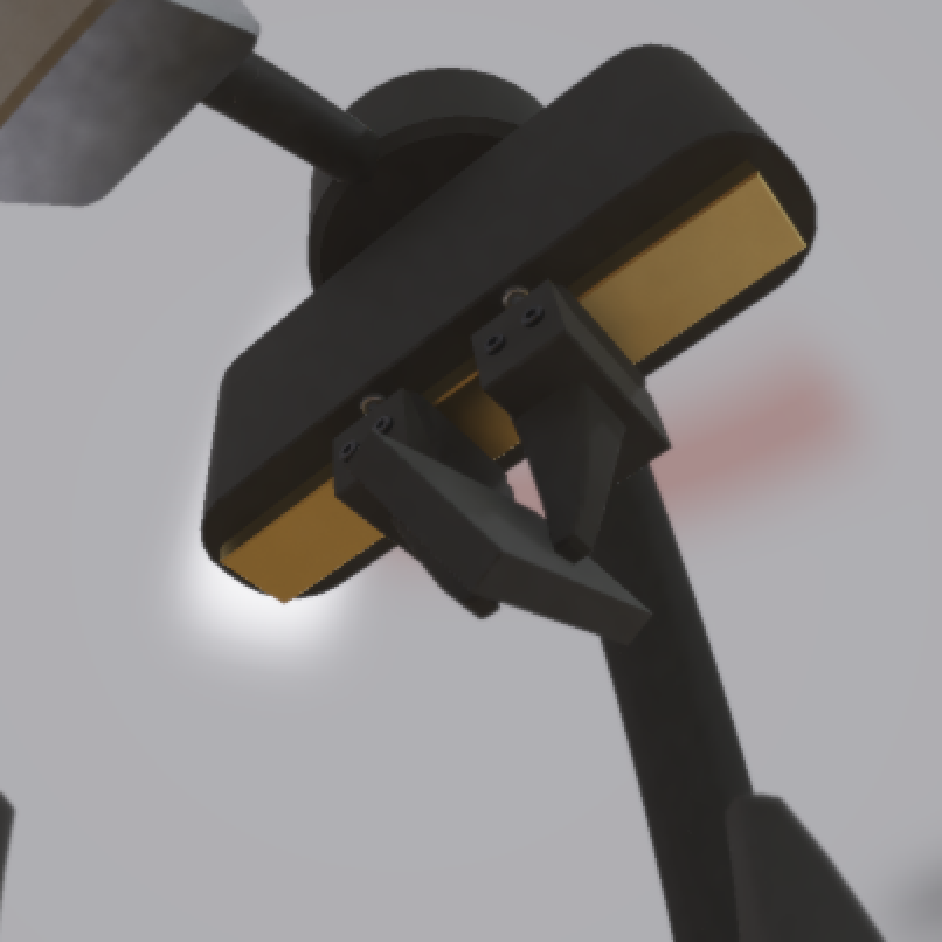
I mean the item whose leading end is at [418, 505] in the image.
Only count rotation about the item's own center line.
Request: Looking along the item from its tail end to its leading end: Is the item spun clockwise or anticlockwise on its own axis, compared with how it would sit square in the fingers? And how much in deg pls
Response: Clockwise, 22.7°
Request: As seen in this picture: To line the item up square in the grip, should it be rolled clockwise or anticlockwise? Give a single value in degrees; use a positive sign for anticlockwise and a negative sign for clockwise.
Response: -22.7
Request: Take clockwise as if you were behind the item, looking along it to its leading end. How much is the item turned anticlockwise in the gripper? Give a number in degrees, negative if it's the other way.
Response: -22.7
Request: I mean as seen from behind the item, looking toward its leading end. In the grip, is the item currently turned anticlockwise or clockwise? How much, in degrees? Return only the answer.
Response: Clockwise, 22.7°
